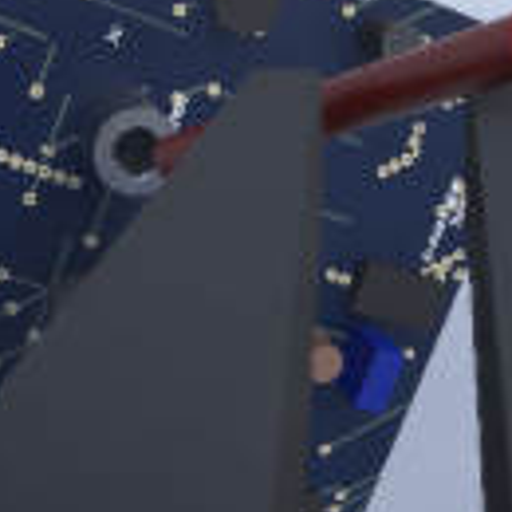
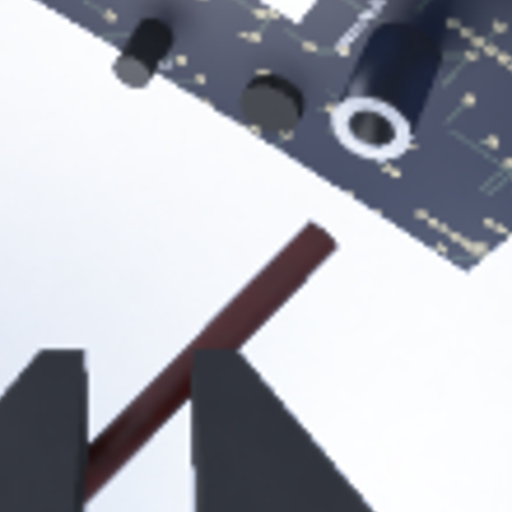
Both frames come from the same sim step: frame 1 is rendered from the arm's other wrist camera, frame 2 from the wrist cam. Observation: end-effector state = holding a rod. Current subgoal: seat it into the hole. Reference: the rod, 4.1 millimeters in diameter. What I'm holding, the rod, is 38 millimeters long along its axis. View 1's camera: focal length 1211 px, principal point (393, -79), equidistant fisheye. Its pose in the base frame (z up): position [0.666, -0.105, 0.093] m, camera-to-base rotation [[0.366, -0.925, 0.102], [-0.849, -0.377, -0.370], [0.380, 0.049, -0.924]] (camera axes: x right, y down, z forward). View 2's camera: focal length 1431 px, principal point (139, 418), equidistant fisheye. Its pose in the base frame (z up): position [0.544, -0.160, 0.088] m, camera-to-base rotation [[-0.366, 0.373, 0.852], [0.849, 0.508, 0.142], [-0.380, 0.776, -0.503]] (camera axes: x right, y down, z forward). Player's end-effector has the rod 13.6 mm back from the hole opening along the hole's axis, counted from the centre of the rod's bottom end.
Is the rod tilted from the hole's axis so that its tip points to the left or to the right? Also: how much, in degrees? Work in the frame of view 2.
right, 21 degrees
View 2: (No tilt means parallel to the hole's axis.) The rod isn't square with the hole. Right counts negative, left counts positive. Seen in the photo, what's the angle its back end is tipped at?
21°
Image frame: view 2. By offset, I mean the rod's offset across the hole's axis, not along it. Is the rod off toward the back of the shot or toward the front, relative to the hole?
Toward the back
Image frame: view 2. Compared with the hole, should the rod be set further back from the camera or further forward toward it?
Further forward
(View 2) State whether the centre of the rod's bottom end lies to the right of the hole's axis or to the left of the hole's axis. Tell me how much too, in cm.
left, 0.01 cm
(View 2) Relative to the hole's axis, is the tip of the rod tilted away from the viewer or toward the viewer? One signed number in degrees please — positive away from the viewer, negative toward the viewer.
-27
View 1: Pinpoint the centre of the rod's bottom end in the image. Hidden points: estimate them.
(173, 159)
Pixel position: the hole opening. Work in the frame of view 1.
(138, 152)
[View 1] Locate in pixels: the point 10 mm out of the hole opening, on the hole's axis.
(159, 178)
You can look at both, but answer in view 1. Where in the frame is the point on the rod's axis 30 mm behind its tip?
(433, 74)
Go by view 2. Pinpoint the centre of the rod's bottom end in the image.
(324, 234)
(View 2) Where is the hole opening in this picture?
(371, 129)
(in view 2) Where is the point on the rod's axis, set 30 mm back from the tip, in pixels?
(112, 448)
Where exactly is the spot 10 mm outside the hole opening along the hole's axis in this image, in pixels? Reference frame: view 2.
(343, 194)
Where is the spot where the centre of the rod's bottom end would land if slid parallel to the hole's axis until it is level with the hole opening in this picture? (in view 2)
(363, 144)
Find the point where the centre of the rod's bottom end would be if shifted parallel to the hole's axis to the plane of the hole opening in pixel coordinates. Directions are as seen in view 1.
(143, 125)
